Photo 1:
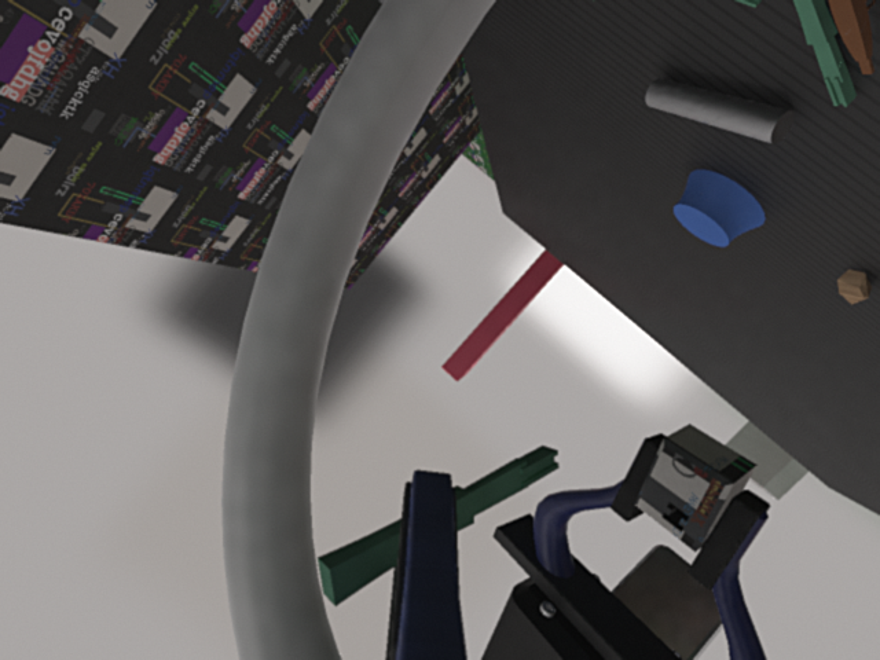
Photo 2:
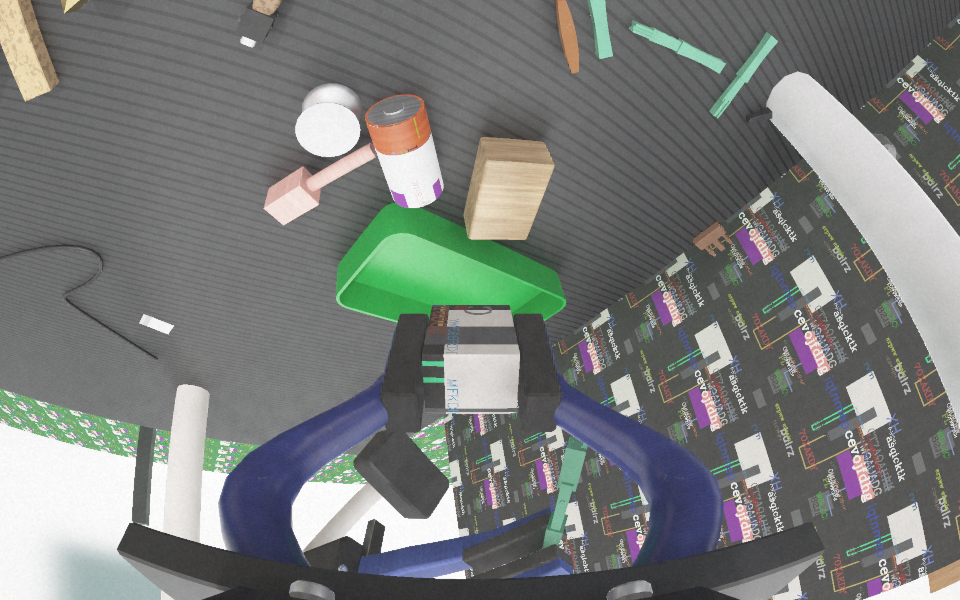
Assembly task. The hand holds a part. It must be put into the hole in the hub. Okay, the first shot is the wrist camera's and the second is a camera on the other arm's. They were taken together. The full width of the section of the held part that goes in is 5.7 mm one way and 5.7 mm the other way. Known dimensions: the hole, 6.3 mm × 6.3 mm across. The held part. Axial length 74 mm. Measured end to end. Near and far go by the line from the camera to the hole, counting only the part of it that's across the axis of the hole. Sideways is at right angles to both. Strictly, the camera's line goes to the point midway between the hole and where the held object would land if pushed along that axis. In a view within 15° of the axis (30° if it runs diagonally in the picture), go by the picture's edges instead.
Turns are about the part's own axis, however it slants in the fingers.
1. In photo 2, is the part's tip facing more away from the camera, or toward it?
Toward
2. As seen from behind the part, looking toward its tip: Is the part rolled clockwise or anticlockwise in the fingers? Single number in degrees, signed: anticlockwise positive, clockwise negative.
22
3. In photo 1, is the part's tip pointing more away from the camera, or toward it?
Away
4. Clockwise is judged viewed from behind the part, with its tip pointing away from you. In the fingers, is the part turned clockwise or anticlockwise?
Anticlockwise
